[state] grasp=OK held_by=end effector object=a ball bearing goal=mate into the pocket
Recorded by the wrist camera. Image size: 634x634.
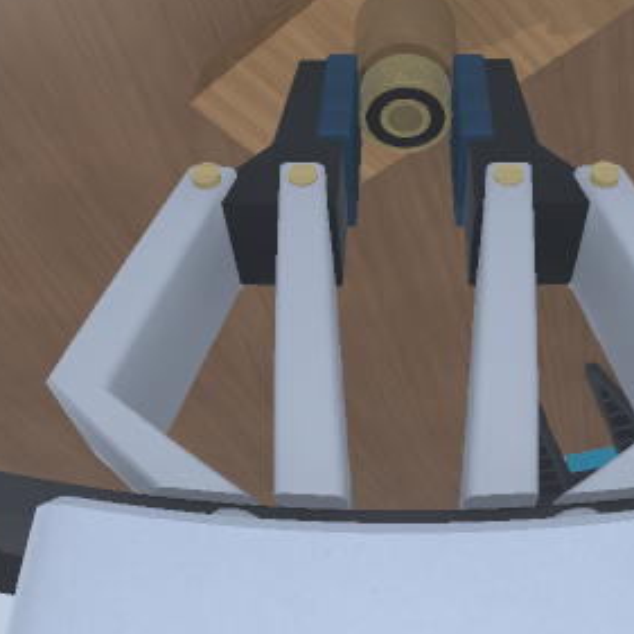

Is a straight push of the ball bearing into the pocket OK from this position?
Yes. It's lined up and straight, so push it straight in.
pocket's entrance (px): (405, 81)
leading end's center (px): (405, 90)
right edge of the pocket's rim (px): (451, 81)
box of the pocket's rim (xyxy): [359, 43, 451, 117]
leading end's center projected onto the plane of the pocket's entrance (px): (405, 82)
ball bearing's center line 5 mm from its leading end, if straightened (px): (405, 106)
